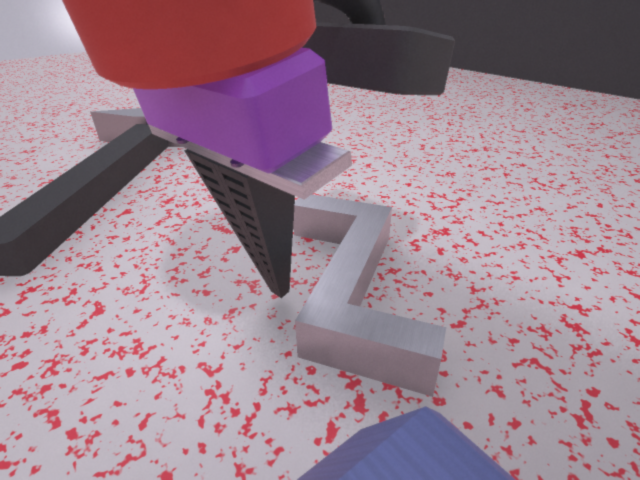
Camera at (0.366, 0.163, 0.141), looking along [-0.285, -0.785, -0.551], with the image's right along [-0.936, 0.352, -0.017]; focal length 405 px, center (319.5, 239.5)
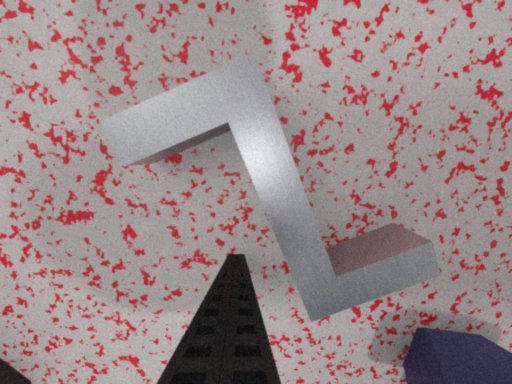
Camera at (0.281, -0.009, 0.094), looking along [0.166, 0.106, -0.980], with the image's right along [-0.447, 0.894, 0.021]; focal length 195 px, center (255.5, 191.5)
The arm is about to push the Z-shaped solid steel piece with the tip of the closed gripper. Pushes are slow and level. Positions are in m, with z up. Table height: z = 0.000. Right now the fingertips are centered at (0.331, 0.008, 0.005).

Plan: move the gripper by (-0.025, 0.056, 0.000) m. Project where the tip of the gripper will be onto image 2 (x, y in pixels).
(357, 261)

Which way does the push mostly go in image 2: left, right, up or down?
right

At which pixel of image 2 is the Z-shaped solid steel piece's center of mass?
(282, 199)

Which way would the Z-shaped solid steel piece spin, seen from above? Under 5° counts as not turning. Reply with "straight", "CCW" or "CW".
CCW
